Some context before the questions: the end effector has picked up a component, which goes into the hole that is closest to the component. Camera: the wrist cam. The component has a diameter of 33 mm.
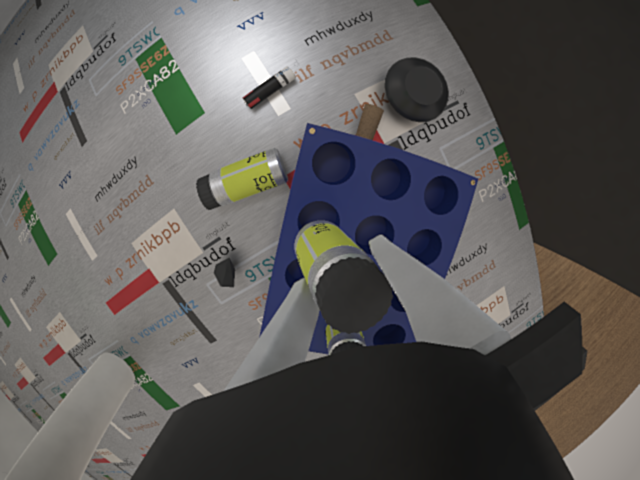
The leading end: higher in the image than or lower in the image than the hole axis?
lower

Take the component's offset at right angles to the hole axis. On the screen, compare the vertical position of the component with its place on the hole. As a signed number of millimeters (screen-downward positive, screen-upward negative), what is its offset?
+4 mm

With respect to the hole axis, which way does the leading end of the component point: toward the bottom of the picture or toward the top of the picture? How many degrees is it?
up, 2°

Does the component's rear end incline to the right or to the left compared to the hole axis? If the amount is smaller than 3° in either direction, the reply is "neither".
right

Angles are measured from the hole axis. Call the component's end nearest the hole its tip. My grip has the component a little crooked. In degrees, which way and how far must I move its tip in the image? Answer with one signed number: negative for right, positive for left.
-9°

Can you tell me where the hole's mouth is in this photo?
[318, 222]

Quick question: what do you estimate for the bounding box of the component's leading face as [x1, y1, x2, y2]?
[297, 222, 340, 264]

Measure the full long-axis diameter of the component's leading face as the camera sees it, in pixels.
44 px

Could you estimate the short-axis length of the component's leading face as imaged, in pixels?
41 px

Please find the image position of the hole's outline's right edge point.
[339, 221]

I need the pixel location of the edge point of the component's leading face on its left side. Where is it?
[297, 245]

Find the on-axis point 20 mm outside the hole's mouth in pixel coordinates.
[319, 227]

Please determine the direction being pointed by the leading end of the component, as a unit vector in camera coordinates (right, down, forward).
[-0.21, -0.30, 0.93]

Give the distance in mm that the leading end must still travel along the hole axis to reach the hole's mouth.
Hard to tell when looking along the axis: probably 35 to 59 mm. A look from the side would help.

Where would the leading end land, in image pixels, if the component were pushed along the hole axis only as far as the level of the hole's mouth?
[316, 227]

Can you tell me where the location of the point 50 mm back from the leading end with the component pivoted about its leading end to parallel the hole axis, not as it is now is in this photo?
[324, 274]
